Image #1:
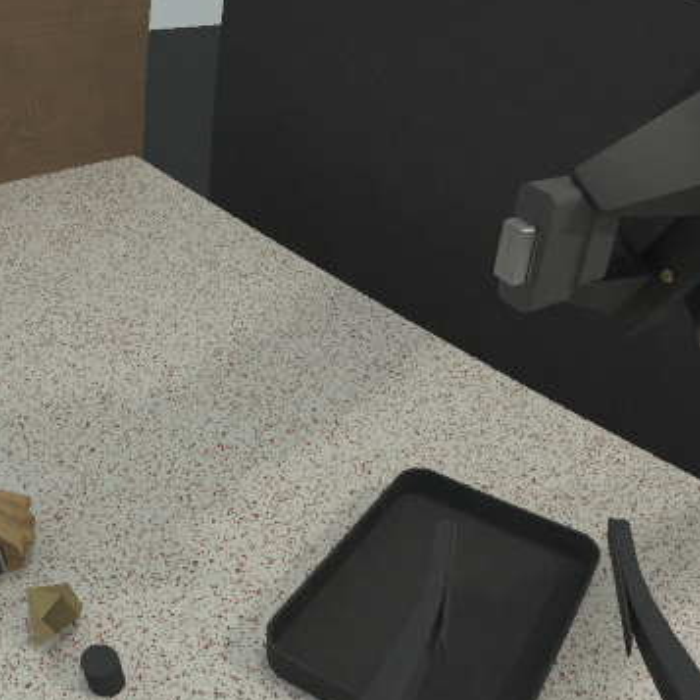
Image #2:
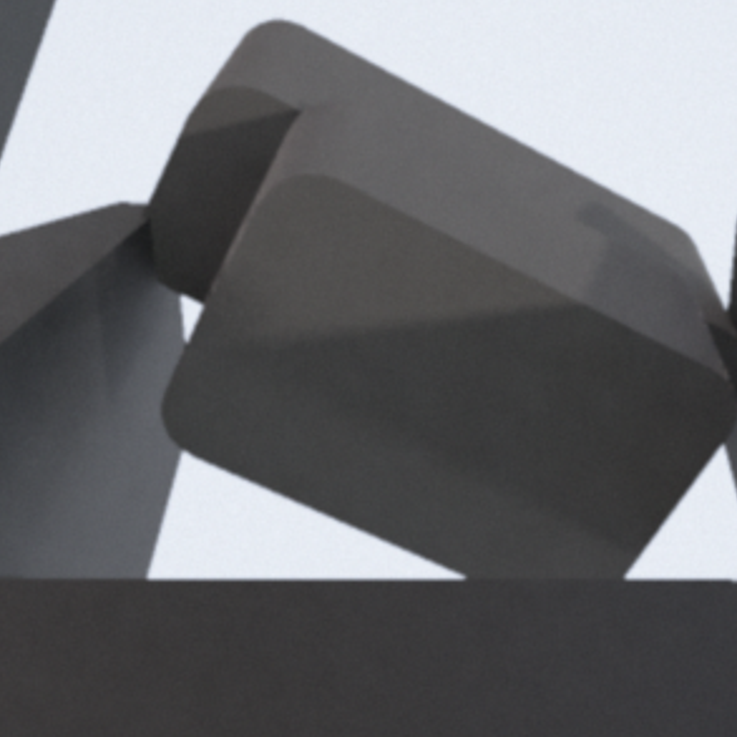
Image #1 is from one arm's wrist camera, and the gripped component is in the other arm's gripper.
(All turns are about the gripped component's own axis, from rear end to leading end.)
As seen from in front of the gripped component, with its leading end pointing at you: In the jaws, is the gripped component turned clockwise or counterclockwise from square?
counterclockwise

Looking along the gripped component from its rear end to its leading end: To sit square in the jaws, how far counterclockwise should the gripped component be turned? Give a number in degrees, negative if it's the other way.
28
